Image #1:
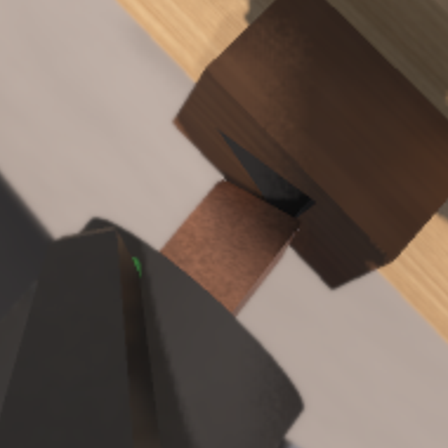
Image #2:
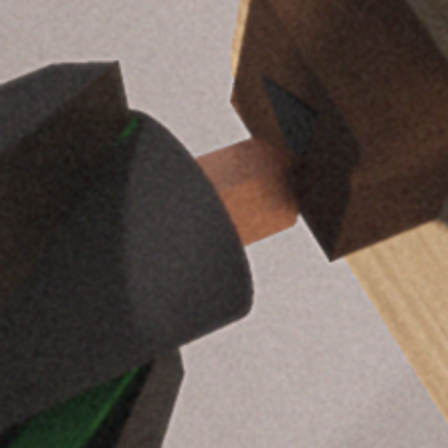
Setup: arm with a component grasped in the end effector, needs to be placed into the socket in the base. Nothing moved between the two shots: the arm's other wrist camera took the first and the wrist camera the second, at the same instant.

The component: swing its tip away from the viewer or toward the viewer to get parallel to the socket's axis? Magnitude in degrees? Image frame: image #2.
Toward, 5°

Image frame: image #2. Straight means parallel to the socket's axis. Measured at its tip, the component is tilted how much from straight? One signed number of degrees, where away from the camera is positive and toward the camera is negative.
+5°

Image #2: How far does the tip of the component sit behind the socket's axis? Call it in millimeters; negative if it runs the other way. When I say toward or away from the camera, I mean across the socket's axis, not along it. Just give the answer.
3

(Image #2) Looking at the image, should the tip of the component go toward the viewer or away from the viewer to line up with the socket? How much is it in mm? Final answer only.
Toward, 3 mm

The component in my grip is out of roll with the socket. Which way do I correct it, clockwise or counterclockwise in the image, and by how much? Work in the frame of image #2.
Clockwise, by 8°.

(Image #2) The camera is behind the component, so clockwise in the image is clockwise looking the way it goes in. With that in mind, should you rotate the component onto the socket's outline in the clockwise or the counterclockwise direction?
Rotate it in the clockwise direction.

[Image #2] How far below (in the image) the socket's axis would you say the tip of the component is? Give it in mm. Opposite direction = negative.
4

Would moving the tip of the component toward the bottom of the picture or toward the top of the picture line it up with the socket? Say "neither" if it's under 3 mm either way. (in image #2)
Up
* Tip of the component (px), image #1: (269, 217)
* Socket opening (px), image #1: (271, 185)
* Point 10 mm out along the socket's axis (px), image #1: (182, 279)
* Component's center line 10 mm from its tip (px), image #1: (191, 315)
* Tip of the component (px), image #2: (287, 172)
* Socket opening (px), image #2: (292, 123)
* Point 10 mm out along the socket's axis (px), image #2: (176, 161)
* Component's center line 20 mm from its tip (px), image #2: (54, 262)
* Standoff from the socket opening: 1 mm
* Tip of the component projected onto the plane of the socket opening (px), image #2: (293, 170)
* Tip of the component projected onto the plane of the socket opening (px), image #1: (274, 212)
